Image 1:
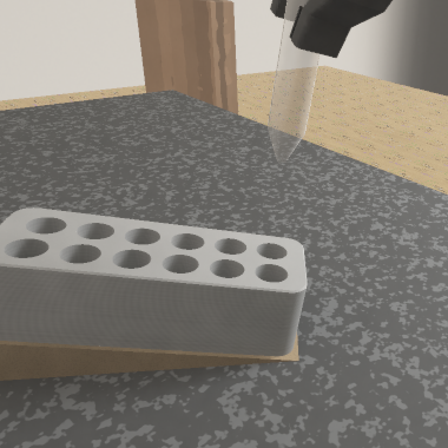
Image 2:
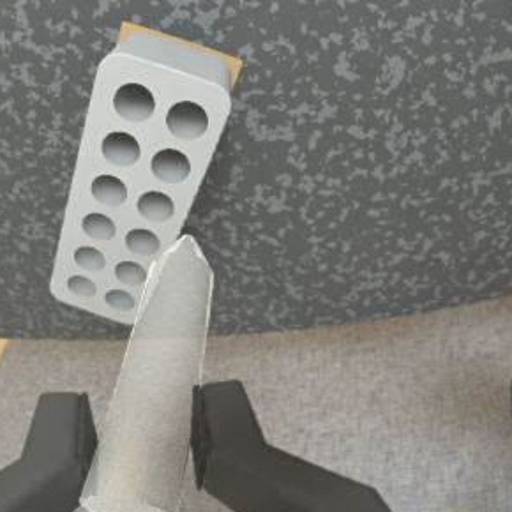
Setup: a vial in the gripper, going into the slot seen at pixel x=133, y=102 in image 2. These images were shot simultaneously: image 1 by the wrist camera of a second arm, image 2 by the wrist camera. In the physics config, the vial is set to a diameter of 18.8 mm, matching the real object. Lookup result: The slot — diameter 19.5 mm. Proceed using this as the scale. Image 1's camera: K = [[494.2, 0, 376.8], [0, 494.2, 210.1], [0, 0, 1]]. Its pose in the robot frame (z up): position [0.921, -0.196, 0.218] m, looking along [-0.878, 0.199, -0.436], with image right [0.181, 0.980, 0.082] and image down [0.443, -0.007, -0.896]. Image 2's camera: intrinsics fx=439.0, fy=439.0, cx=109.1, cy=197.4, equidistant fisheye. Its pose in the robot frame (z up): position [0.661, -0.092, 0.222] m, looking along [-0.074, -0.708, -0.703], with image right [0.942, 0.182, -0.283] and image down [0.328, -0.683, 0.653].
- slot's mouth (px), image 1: (271, 250)
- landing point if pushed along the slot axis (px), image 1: (260, 282)
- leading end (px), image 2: (187, 240)
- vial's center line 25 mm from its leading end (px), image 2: (177, 296)
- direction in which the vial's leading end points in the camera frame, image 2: [0.25, -0.54, 0.81]
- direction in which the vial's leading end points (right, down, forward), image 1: [-0.24, 0.89, 0.40]
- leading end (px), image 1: (281, 160)
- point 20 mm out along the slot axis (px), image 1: (276, 223)
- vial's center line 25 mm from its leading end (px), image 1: (289, 113)
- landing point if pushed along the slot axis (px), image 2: (204, 140)

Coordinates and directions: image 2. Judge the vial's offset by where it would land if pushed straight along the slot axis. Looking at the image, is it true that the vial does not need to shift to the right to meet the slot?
Yes

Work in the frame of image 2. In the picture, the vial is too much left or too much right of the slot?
Too much right
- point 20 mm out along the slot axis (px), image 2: (124, 119)

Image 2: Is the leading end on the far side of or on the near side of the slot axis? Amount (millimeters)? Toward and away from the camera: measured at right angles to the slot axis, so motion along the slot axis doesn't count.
6 mm to the far side
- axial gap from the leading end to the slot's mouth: 75 mm

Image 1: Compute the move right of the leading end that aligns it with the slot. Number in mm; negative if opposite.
+4

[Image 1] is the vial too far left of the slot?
yes
